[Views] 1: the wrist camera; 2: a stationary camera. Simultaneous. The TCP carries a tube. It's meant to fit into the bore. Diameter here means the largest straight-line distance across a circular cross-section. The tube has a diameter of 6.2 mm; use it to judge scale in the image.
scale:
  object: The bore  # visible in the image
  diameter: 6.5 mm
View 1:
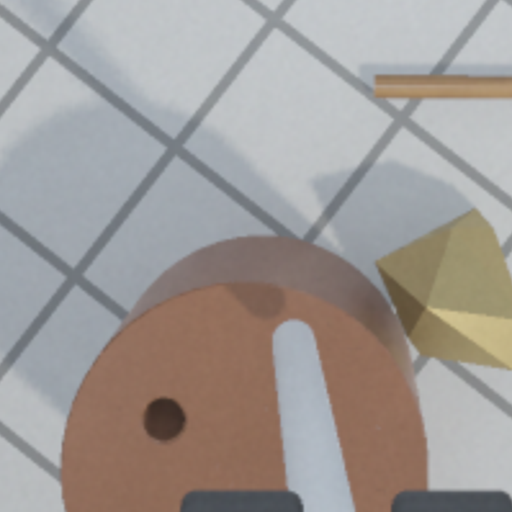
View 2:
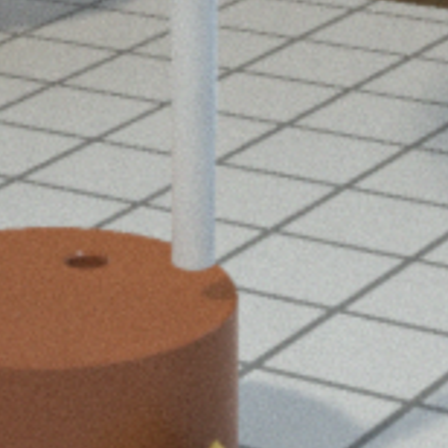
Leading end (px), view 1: x=293, y=341
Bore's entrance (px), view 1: x=163, y=420
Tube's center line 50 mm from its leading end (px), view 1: x=316, y=477
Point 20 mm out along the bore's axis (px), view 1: x=140, y=471
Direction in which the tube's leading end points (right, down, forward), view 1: [-0.09, 0.04, 0.99]
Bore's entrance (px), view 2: x=86, y=260
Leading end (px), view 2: x=193, y=260
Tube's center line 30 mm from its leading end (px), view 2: x=193, y=66
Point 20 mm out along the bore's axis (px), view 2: x=84, y=134
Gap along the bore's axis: 6.9 mm
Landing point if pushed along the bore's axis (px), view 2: x=194, y=305
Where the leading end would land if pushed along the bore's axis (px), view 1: x=295, y=328

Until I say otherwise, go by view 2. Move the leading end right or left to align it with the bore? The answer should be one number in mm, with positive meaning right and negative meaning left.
-15.7

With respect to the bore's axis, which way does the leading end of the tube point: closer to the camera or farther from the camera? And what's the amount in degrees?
Farther, 5.4 deg

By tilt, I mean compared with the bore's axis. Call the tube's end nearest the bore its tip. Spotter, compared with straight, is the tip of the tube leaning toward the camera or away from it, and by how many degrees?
Away from the camera, 5.4°

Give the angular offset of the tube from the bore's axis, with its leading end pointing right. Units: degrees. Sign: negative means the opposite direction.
-0.1

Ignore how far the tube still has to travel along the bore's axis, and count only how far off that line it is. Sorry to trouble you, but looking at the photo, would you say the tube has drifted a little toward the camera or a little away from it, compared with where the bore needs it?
toward

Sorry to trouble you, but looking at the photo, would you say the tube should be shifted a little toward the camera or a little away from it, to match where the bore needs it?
away

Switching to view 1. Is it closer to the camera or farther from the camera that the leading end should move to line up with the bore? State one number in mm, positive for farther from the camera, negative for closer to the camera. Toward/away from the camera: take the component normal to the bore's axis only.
19.3
